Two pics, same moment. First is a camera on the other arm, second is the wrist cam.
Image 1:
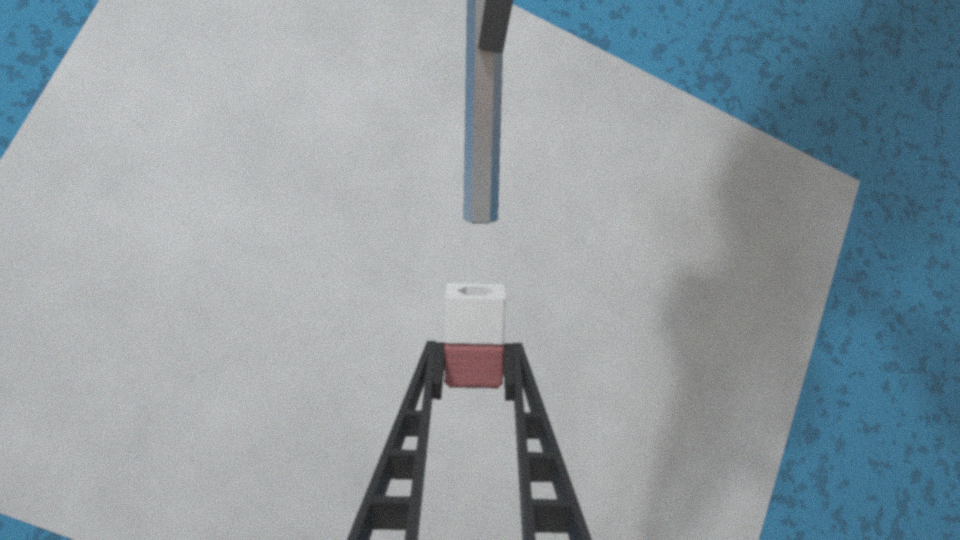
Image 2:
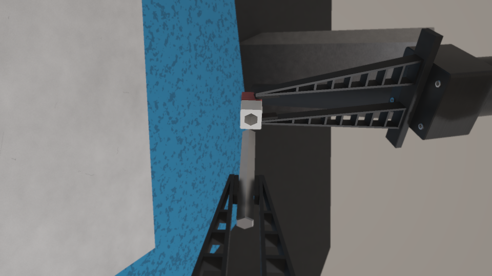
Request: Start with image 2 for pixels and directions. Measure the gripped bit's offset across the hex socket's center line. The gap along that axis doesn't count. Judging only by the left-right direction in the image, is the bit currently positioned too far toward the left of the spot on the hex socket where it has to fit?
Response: Yes
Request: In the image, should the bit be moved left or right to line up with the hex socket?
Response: Right
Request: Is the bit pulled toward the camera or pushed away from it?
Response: pulled
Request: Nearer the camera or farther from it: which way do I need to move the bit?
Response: Farther from it.
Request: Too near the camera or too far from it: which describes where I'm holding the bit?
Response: Too near the camera.
